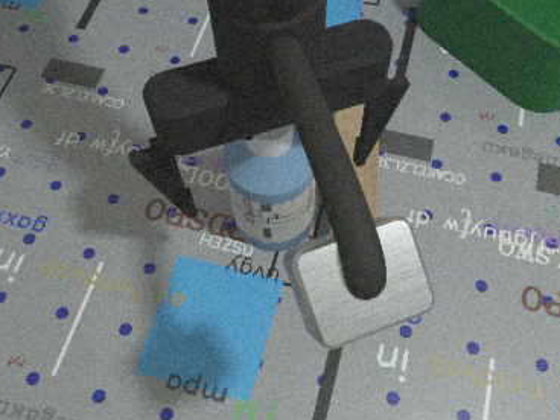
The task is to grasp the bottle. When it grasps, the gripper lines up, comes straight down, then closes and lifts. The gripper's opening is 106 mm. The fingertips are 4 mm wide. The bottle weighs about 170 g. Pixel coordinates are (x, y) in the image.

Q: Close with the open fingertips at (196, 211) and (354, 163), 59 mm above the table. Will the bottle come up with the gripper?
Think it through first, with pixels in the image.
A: Way in: clear.
The fingers overlap it by 58 mm from their tips.
Width at the pads: 54 mm
Once gripped, the pads press on it about 15° from head-on.
Weight: about 170 g
Center of mass: (272, 181), 11 mm horizontally from the middle of where it's gripped
The pads can hold that.
Answer: Yes
